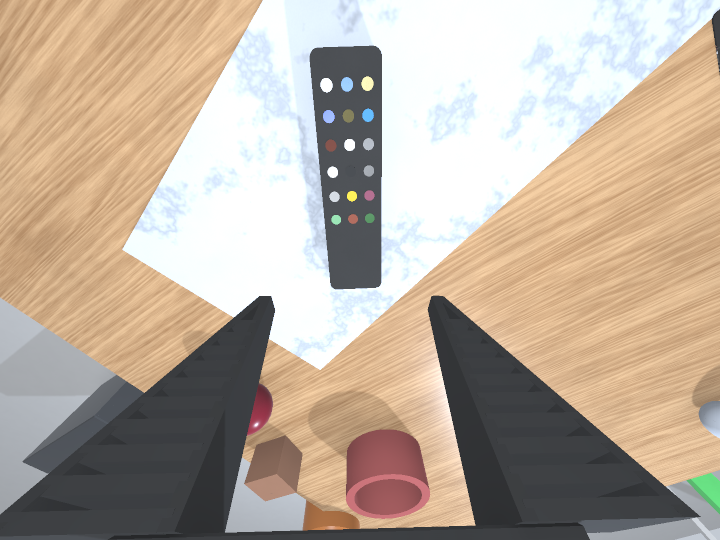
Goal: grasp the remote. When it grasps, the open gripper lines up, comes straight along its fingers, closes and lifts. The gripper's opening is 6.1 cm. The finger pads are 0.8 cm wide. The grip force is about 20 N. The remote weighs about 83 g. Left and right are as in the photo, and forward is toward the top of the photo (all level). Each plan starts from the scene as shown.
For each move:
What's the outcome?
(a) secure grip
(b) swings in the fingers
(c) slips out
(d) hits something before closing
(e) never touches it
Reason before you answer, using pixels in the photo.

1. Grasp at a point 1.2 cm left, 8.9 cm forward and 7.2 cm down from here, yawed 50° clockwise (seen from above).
Open fingertips: (279, 2) and (364, 123)
Their height above the table: 4.3 cm
Way in: clear.
Between the pads: nothing. They close 2.6 cm short of it.
Answer: e

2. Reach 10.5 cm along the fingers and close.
Open fingertips: (307, 189) and (396, 190)
Their height above the table: 1.4 cm
Way in: clear.
The fingers overlap it by 0.4 cm from their tips.
Width at the pads: 4.1 cm
Once gripped, the pads press on it head-on.
Weight: about 83 g
Center of mass: (351, 188)
The pads can hold that.
Answer: a

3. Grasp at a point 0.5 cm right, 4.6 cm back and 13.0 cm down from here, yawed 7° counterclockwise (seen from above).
Open fingertips: (325, 271) and (392, 263)
Their height above the table: -1.5 cm
Way in: a finger hits the table at (394, 278).
Answer: d

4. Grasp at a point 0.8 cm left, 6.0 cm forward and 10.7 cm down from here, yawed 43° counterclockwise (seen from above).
Open fingertips: (307, 170) and (374, 100)
Their height above the table: 0.9 cm
Way in: a finger hits the remote at (381, 106).
Answer: d

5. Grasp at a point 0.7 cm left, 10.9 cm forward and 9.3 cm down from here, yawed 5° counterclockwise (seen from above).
Open fingertips: (279, 36) and (394, 26)
Their height above the table: 2.2 cm
Way in: clear.
Between the pads: nothing. They close 1.7 cm to the side of it.
Answer: e

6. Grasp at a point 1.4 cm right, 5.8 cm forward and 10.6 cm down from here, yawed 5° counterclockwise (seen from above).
Open fingertips: (325, 144) and (418, 136)
Their height above the table: 1.0 cm
Way in: a finger hits the remote at (325, 154).
Answer: d
